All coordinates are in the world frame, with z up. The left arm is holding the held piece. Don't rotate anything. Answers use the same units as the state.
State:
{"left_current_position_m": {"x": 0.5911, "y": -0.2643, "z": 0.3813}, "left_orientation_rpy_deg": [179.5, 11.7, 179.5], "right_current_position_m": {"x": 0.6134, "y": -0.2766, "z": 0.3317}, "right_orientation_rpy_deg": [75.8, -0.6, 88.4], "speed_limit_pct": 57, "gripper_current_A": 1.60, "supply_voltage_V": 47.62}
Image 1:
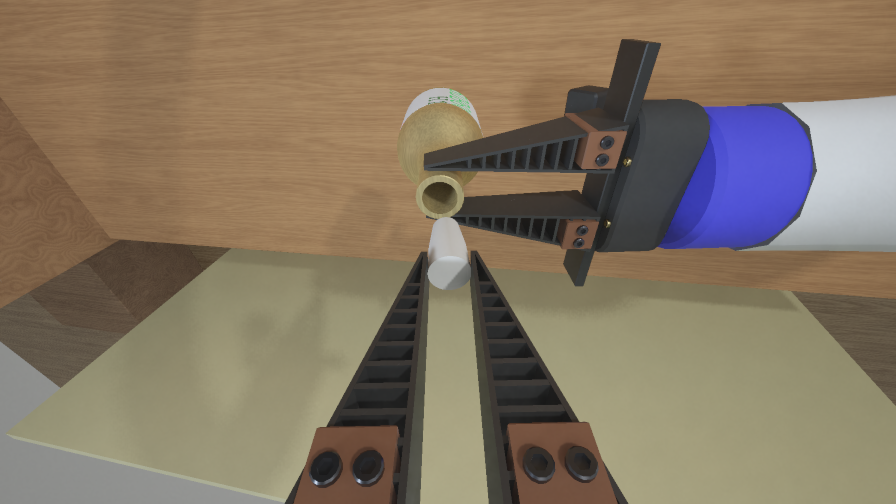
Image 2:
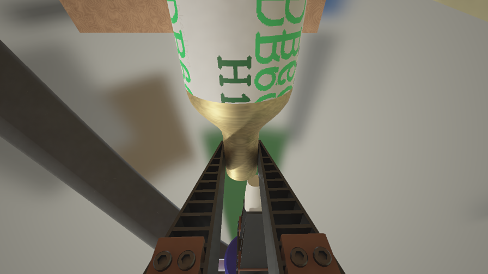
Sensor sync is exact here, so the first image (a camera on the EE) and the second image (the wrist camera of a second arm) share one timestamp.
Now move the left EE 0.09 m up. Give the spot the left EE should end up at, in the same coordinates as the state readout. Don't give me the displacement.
{"x": 0.5911, "y": -0.2643, "z": 0.4713}
